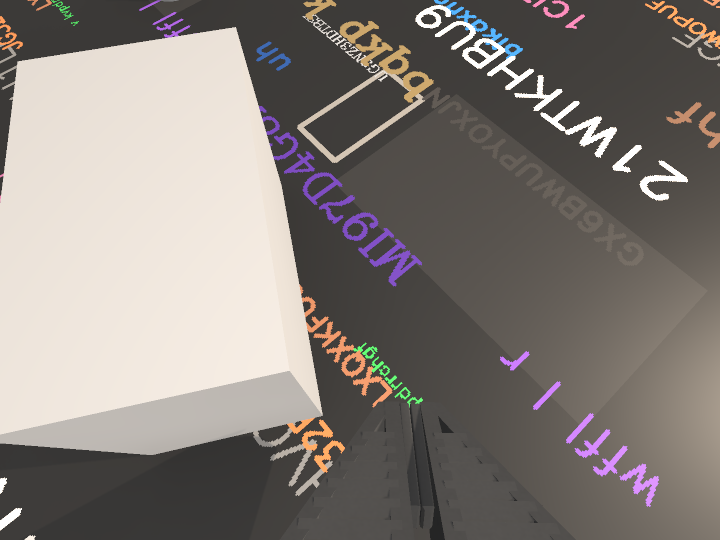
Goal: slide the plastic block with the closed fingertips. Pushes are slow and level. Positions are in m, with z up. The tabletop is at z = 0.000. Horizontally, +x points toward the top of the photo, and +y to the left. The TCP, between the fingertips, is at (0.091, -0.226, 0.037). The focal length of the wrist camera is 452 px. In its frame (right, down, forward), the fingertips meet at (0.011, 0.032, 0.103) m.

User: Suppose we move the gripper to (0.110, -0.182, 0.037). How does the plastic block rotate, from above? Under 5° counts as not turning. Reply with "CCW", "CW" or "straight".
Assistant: CW
